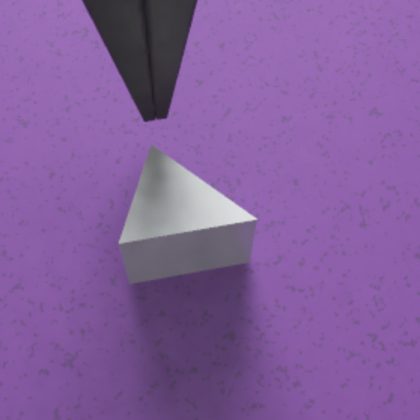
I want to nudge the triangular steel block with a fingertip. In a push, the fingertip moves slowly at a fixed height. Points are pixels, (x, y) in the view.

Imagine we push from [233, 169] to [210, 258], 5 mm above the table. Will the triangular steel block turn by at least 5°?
Yes
